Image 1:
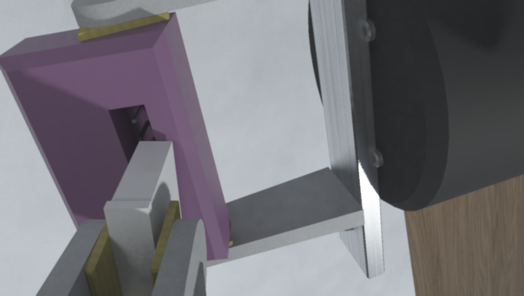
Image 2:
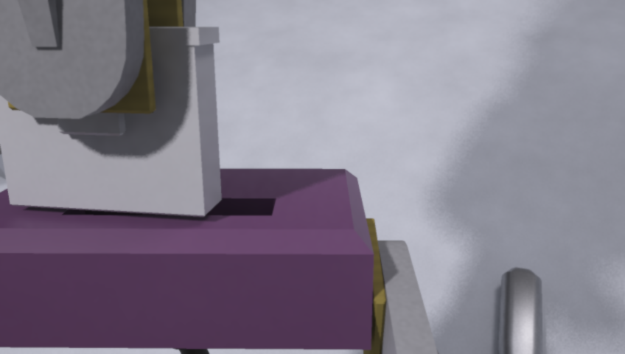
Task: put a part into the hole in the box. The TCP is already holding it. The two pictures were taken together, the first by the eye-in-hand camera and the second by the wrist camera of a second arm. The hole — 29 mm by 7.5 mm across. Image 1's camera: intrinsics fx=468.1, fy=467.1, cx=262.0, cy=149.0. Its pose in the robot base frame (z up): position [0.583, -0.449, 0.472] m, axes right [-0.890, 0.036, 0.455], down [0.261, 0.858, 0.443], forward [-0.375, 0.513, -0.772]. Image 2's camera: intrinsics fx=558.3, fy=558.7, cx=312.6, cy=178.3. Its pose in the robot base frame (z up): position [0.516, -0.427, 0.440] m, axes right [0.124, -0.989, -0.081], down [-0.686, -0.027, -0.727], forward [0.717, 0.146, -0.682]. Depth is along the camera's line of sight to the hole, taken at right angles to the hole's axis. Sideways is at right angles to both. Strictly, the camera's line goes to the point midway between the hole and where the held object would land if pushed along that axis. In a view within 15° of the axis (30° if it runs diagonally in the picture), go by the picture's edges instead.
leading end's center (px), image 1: [164, 196]
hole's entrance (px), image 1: [147, 167]
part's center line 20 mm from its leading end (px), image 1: [143, 260]
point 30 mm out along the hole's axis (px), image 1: [107, 267]
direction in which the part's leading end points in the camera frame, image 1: [0.00, -0.50, 0.86]
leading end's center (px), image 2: [117, 203]
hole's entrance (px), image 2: [173, 206]
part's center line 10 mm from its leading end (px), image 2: [109, 133]
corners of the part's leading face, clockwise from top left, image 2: [10, 206], [41, 191], [221, 201], [204, 217]
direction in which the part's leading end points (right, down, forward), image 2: [0.00, 0.96, 0.28]
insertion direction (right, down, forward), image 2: [0.00, 0.96, 0.28]
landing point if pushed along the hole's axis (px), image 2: [117, 210]
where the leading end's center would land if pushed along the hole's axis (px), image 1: [164, 193]

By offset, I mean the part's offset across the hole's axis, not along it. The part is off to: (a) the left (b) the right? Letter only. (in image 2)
a

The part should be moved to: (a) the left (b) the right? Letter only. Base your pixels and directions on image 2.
b

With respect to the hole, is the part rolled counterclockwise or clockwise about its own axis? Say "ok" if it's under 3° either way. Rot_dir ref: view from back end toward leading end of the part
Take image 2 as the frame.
clockwise

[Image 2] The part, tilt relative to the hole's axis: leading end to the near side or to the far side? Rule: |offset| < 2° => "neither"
neither
